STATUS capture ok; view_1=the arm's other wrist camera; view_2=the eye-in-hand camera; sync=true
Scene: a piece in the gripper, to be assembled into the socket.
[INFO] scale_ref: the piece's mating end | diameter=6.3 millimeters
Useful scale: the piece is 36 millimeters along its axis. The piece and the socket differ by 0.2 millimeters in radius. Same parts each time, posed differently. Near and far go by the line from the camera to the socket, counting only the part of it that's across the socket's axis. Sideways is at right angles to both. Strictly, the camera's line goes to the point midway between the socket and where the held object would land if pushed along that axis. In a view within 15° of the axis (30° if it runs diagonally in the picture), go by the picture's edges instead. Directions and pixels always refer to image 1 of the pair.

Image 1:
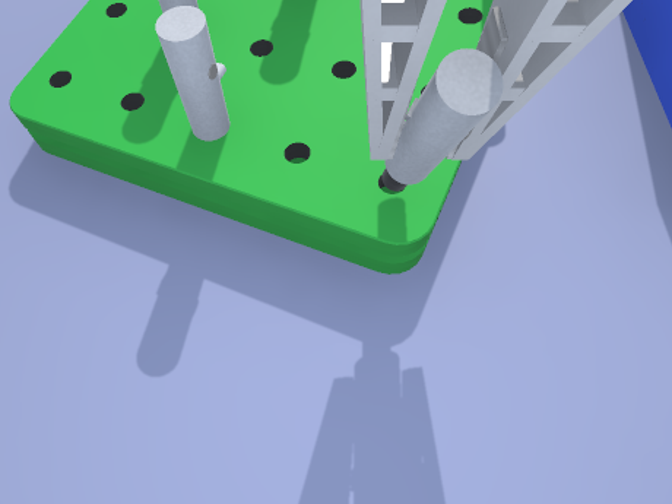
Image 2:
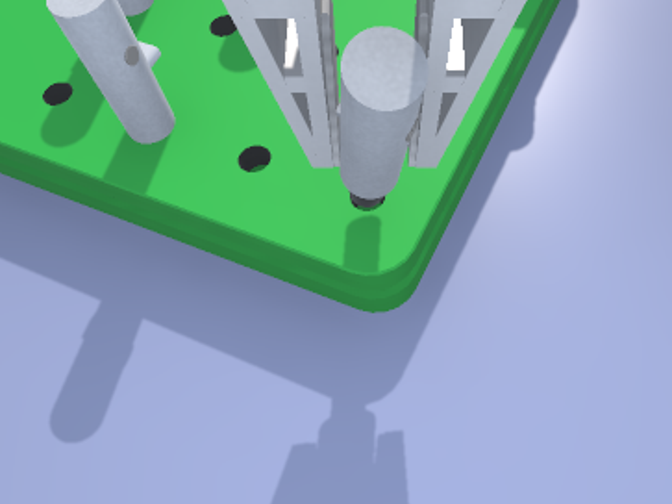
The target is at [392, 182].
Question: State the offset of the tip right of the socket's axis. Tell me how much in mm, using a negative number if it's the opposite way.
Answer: 0.5
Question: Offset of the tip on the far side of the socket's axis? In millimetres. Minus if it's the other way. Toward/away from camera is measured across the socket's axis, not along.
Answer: -1.5
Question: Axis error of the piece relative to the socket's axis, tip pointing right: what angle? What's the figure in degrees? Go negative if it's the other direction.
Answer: -12.7
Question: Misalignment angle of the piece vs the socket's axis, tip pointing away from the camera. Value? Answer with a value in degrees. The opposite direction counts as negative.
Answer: 14.3
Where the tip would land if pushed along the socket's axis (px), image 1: [393, 187]
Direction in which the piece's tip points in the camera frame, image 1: [-0.07, 0.07, 0.99]

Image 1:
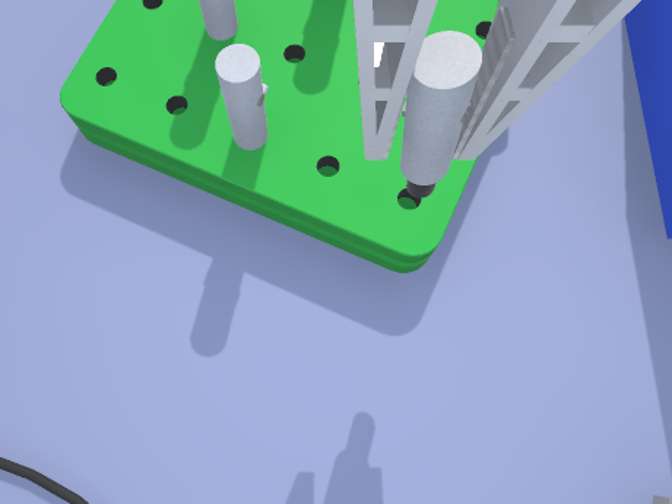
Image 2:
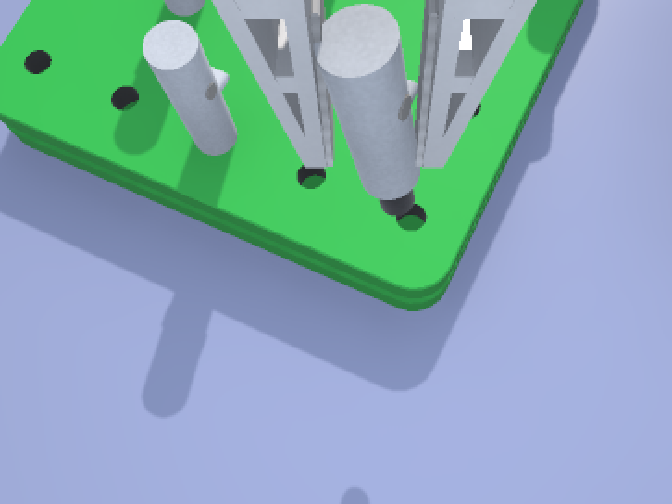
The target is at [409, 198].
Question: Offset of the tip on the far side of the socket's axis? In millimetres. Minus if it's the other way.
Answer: -9.3
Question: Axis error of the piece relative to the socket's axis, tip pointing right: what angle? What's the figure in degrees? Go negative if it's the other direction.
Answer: 7.8
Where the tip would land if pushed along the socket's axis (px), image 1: [400, 228]
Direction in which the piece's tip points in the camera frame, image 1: [0.18, 0.23, 0.96]

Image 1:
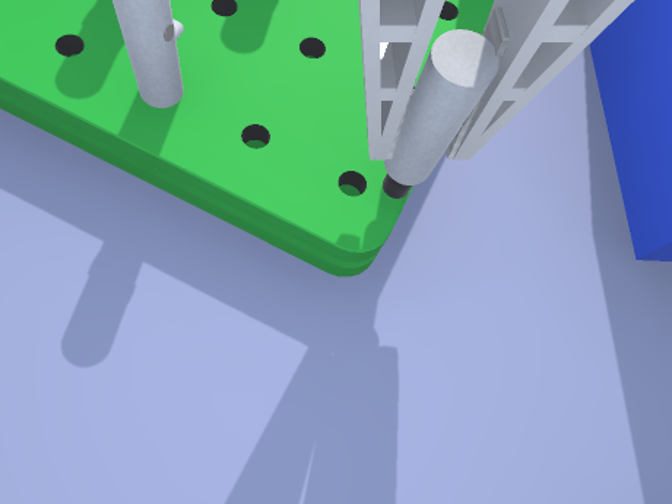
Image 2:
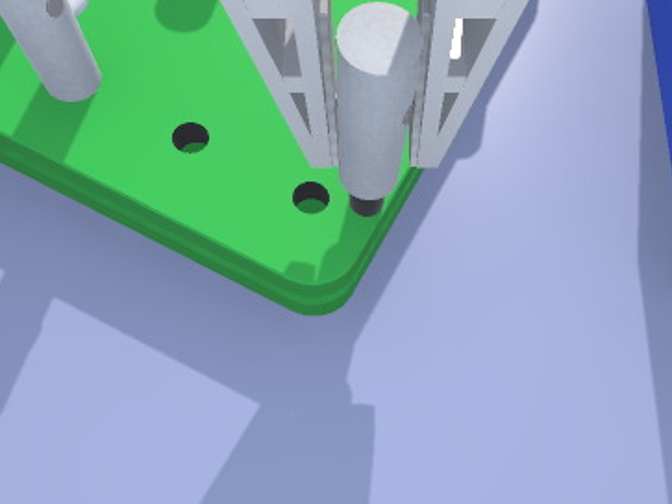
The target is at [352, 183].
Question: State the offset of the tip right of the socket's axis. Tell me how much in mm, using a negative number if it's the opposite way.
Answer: 9.3
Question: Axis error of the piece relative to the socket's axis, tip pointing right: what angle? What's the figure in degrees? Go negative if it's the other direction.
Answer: 0.3
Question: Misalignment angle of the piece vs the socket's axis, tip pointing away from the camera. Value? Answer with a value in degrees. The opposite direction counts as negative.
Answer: 2.2
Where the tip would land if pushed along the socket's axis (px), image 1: [395, 187]
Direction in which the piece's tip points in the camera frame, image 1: [-0.06, 0.24, 0.97]

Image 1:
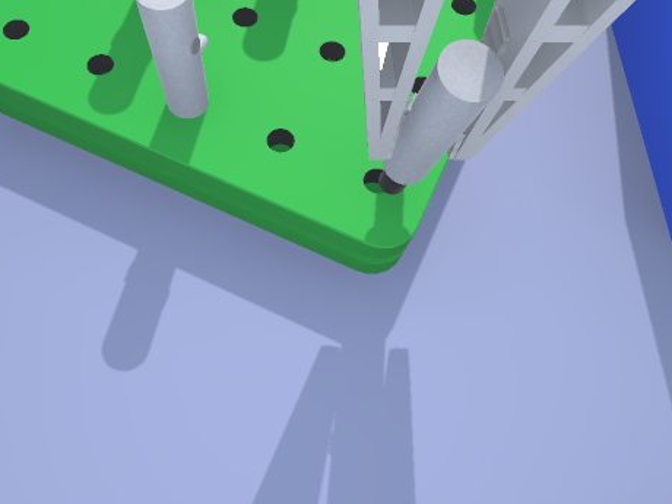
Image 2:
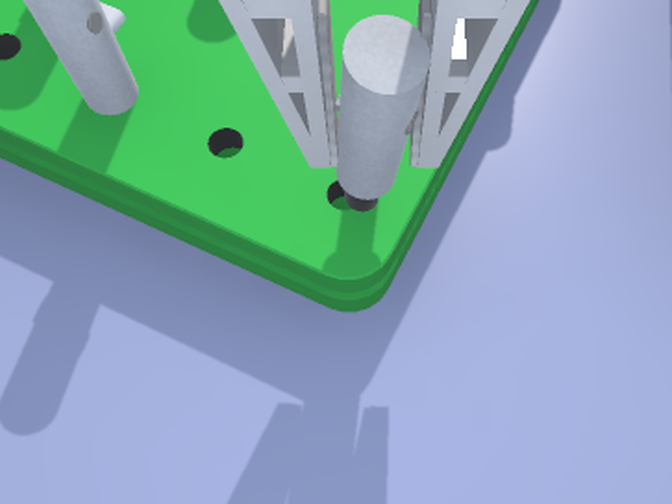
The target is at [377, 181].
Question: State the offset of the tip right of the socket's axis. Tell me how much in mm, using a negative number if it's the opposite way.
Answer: 3.1
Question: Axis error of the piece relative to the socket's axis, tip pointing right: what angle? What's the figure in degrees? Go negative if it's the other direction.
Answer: -7.4
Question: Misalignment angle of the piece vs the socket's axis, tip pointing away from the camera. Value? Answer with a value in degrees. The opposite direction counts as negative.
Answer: 5.6
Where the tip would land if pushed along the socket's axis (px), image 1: [390, 184]
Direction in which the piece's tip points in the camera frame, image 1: [-0.11, 0.15, 0.98]
